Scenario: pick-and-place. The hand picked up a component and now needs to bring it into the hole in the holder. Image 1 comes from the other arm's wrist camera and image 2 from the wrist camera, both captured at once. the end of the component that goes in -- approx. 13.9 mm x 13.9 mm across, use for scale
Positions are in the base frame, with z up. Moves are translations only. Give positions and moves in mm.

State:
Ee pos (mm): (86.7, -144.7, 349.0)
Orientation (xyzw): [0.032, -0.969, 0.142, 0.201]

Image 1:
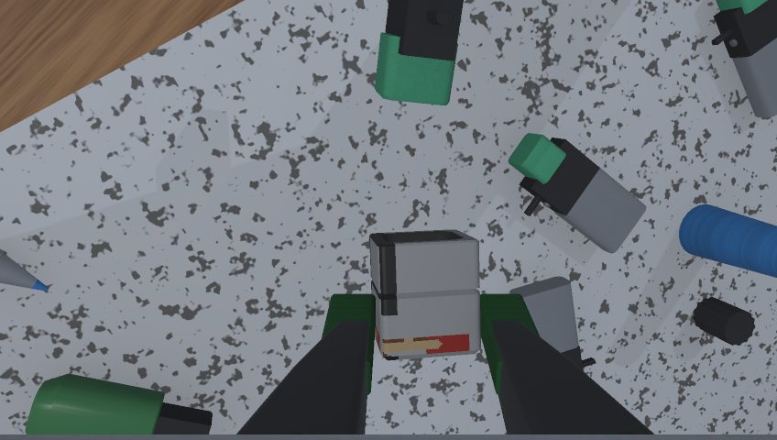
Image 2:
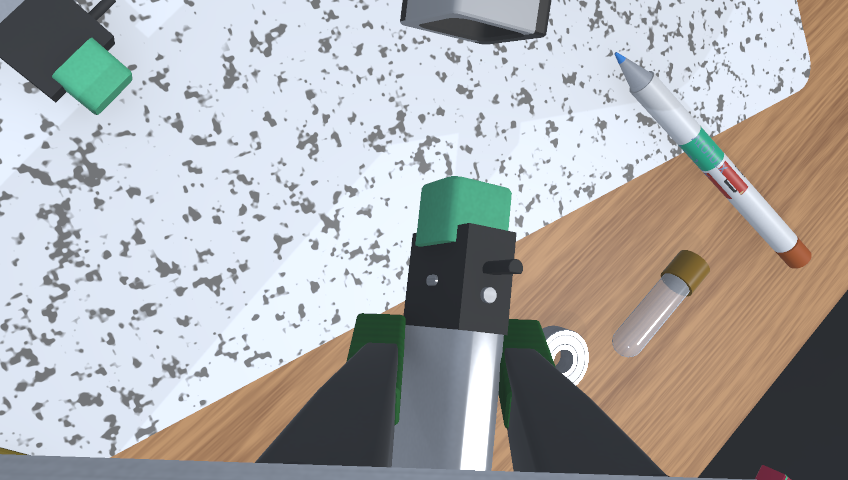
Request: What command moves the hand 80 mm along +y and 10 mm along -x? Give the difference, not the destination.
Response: (-10.0, 80.0, 0.0)
